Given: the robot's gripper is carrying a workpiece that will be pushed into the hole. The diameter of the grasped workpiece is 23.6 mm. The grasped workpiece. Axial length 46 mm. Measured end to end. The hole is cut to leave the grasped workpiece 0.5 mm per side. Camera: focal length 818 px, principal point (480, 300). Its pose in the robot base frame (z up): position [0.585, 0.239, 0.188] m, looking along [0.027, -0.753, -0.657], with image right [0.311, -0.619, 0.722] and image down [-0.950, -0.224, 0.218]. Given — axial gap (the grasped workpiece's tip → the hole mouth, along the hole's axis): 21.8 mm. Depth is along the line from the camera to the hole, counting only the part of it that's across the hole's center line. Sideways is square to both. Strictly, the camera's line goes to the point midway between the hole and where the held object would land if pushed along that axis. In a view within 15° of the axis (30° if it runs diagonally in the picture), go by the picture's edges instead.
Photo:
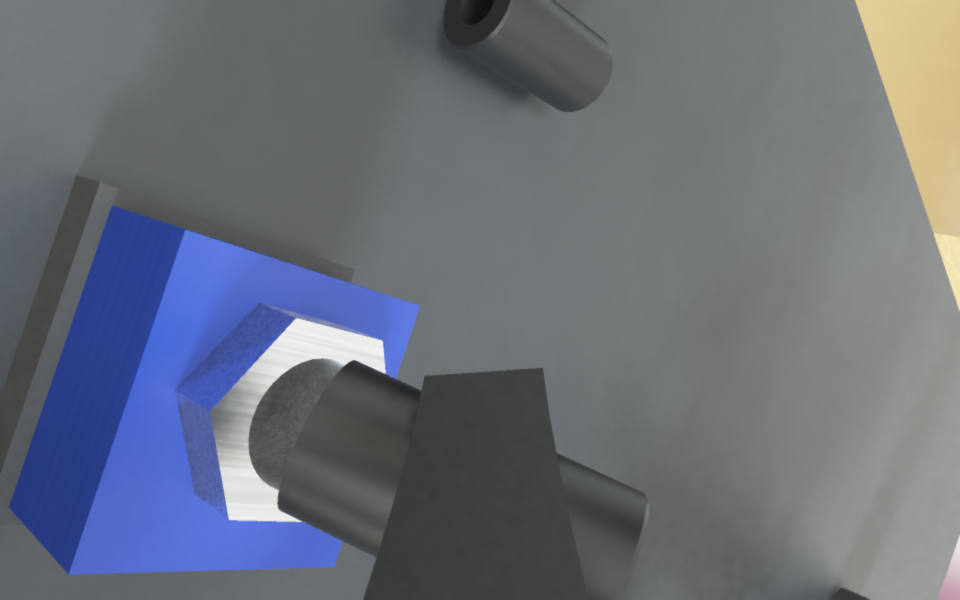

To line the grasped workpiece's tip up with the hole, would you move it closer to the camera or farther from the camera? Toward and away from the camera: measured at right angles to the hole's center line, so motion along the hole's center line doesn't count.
Farther
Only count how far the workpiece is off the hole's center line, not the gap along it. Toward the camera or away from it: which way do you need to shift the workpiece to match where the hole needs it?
Away
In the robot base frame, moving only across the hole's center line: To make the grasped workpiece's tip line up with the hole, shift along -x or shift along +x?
-x
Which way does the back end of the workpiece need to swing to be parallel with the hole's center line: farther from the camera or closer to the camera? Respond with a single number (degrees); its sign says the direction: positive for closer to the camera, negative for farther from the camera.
35
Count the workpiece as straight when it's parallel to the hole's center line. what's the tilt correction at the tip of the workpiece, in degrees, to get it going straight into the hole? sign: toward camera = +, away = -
-35°
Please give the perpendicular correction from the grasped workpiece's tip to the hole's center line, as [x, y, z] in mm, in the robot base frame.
[-4.0, -16.2, 0.0]
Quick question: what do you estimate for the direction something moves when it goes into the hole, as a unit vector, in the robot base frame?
[0.00, 0.00, -1.00]
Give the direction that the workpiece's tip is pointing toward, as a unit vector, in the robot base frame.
[0.10, 0.57, -0.81]
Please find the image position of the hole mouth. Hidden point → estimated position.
(310, 425)
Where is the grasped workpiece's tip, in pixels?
(320, 434)
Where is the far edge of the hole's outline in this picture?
(353, 449)
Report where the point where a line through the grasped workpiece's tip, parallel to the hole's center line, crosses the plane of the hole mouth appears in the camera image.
(240, 390)
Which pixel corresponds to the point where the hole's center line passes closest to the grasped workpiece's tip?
(390, 469)
